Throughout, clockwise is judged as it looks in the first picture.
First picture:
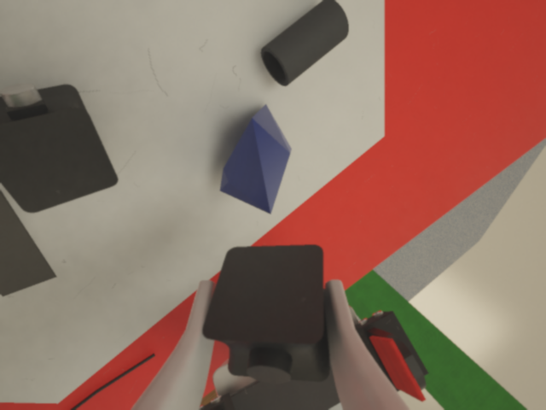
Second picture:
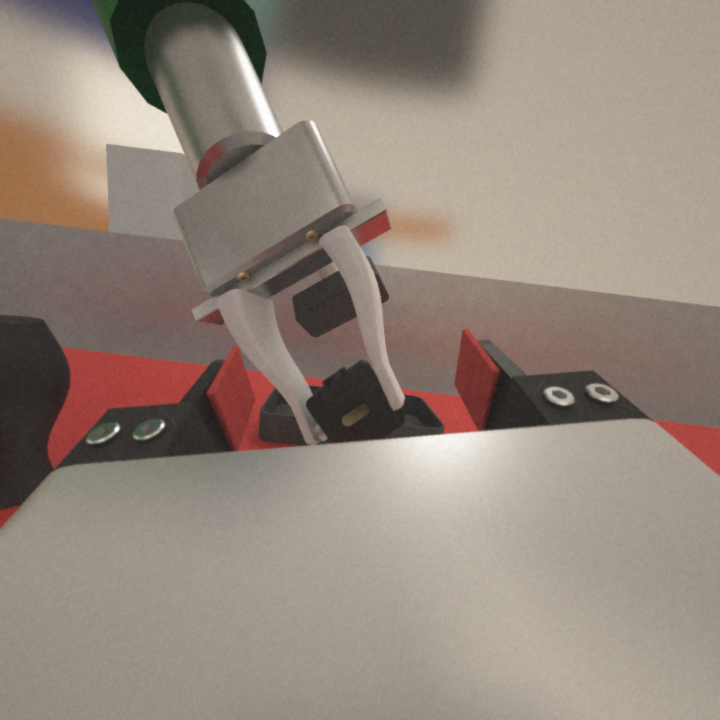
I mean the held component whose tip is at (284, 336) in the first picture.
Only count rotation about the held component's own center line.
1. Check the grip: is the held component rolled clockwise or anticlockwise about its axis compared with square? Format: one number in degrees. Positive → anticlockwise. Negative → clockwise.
-8
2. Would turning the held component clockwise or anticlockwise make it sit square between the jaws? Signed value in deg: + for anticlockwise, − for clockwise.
8
